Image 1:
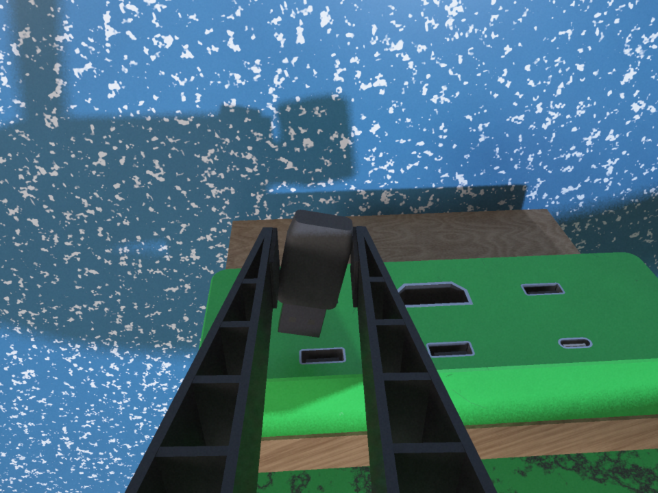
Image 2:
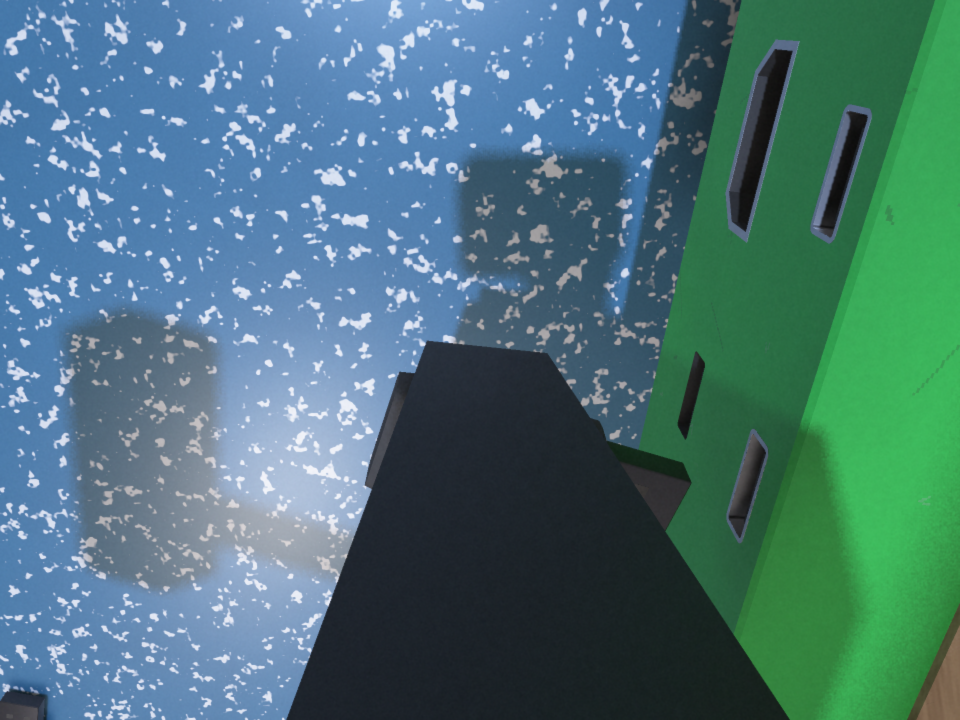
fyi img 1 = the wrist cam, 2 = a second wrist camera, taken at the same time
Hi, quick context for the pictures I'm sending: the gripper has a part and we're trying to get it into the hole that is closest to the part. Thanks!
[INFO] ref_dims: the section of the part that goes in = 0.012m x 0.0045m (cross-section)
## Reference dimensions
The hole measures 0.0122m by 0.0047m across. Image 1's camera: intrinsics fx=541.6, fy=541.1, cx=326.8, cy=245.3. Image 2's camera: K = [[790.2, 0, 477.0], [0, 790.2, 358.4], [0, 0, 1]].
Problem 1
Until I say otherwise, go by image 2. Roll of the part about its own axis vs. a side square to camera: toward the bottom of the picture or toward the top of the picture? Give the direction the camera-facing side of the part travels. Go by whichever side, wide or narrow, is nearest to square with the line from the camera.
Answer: down

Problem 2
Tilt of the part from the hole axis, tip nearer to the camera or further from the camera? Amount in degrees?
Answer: 6° further

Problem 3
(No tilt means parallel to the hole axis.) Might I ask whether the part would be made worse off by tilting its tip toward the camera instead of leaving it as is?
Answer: No

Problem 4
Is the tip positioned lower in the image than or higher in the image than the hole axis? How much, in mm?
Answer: 3.7 mm lower

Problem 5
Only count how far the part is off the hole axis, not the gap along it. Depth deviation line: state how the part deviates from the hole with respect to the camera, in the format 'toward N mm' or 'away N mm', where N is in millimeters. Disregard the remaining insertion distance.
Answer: away 6.4 mm

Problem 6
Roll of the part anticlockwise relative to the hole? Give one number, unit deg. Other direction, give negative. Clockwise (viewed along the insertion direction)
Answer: -3

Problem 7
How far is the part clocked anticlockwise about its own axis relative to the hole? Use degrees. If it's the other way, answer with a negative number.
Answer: -3

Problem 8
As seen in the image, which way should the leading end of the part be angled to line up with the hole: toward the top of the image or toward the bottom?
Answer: top

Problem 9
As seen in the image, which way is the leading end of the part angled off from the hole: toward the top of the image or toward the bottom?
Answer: bottom
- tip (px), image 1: [298, 330]
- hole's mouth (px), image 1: [322, 355]
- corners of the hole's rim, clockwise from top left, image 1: [301, 350], [342, 348], [344, 360], [301, 363]
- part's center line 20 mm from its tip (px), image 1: [311, 275]
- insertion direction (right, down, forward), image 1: [0.01, 0.82, 0.58]
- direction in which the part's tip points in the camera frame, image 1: [-0.20, 0.81, 0.56]
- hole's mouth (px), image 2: [746, 486]
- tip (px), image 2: [668, 509]
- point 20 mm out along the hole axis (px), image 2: [583, 470]
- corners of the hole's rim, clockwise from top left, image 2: [752, 432], [766, 452], [740, 539], [728, 517]
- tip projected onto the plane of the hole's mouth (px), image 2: [724, 514]
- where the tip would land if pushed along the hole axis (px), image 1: [299, 348]
